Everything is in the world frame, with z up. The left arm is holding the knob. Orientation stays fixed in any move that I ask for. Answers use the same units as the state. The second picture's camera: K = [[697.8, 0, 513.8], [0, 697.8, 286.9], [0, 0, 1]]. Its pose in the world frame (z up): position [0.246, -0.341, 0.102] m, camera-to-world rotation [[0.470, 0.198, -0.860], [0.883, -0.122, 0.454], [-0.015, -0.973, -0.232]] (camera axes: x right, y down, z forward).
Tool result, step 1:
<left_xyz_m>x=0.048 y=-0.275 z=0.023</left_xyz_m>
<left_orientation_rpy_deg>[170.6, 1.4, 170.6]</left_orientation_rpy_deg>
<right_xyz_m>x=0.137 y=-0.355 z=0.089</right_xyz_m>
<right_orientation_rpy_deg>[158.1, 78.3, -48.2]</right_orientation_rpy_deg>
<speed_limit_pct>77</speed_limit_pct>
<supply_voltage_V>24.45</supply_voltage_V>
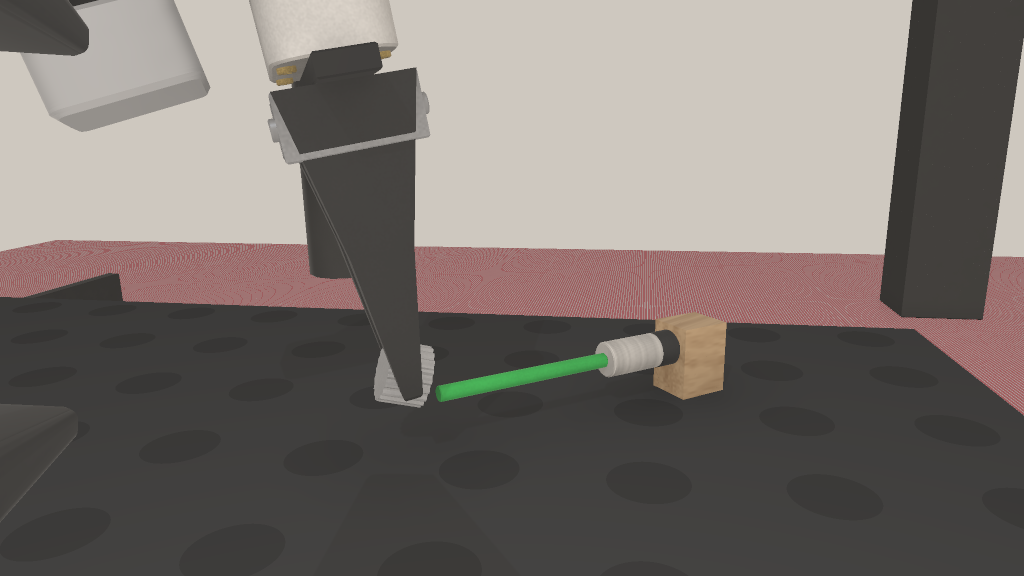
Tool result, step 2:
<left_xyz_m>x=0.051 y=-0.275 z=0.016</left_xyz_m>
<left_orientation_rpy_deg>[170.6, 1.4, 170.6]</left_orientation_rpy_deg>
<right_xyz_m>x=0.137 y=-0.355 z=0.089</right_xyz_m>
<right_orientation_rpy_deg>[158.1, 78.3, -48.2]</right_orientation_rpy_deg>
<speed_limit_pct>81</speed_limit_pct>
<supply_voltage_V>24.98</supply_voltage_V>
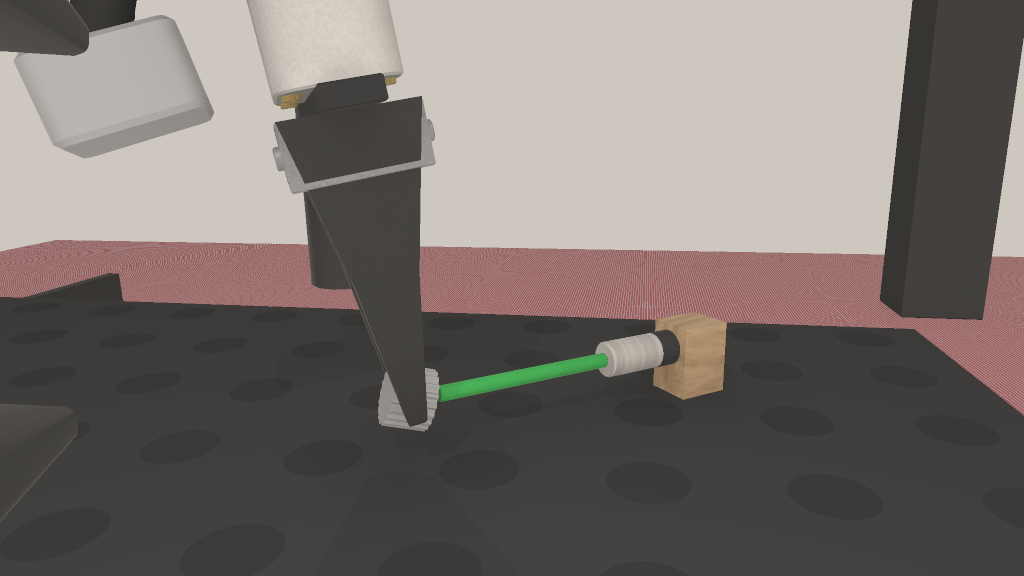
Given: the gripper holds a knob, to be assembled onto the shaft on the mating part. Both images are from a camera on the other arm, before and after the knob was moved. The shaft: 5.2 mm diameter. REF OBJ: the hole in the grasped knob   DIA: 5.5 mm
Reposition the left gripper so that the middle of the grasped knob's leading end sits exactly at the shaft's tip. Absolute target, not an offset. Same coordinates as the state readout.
x=0.050 y=-0.272 z=0.017
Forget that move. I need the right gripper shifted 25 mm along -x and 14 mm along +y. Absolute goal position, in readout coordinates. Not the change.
x=0.112 y=-0.341 z=0.089
